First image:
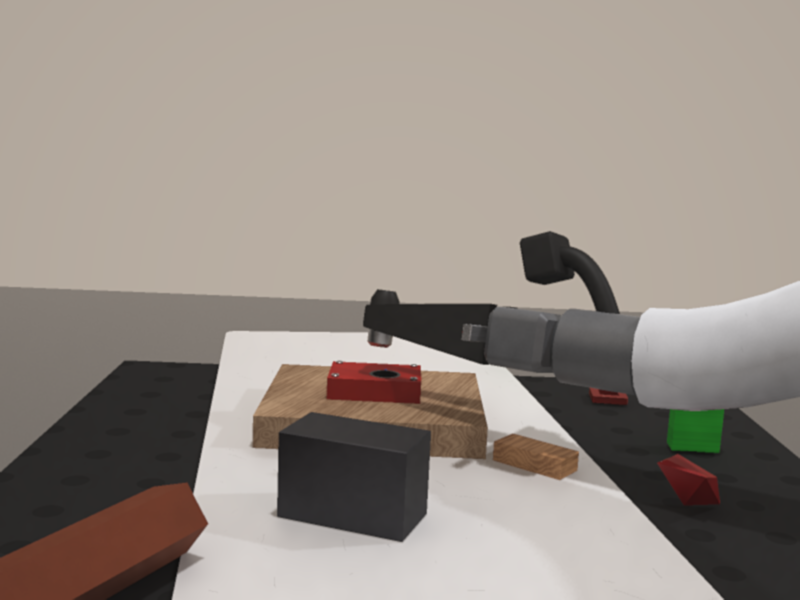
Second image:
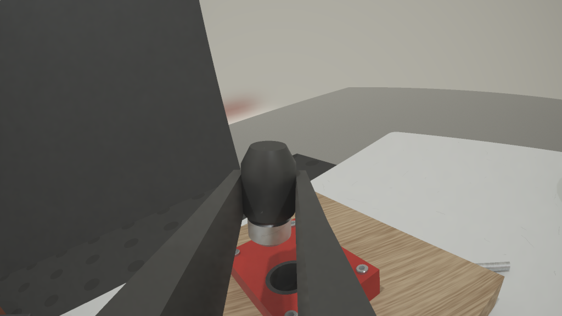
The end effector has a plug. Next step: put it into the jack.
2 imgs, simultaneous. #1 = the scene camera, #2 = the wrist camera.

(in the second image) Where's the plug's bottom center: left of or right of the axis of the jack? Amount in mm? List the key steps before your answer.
Bottom at (269, 238), jack at (289, 276)
Gap along the axis ≈ 21.0 mm
Pushed straight in, it lands at (279, 273)
Its miss has a component of 8.6 px left
Scale that way ≈ 2.16 px/mm
Offset = 8.6 / 2.16 = 4.0 mm
So: 4.0 mm left
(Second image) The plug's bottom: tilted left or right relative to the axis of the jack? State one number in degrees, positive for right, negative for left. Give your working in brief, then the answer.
Bottom at (269, 238)
30 mm back along its center line: (268, 173)
If it were straight, that would be at (252, 175)
The difference has a component of 15.9 px right
At about 2.58 px/mm, that's 15.9 / 2.58 = 6.2 mm
Its top leans asin(6.2 / 30) = 12° that way, so its bottom points left
So: -12
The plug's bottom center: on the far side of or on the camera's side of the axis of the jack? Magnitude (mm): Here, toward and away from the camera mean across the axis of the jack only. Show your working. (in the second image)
The second image: bottom at (269, 238), jack at (289, 276)
The first image: bottom at (378, 346), jack at (385, 374)
Let g be the gap along the axis, d the offset away from the second image's camera, and s the offset to the right in the second image
s ≈ -4.0 mm
In the second image it looks 18.2 mm out along the axis: 0.74 g + 0.67 d + 0.01 s = 18.2
In the first image it looks -5.3 mm across the axis (right is positive): -0.92 d + 0.39 s = -5.3
Solving: g = 21.0 mm, d = 4.1 mm
So: 4.1 mm to the far side
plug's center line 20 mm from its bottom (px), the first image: (382, 319)
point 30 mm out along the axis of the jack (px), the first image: (386, 334)
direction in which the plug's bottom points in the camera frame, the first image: [-0.14, 0.99, 0.00]
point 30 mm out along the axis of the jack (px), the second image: (275, 223)
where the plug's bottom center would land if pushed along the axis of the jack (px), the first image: (377, 374)
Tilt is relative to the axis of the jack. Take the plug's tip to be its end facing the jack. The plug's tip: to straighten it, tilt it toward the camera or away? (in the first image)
Away, by 11°.
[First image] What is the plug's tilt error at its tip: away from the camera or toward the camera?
The tip is off by 11° toward the camera.
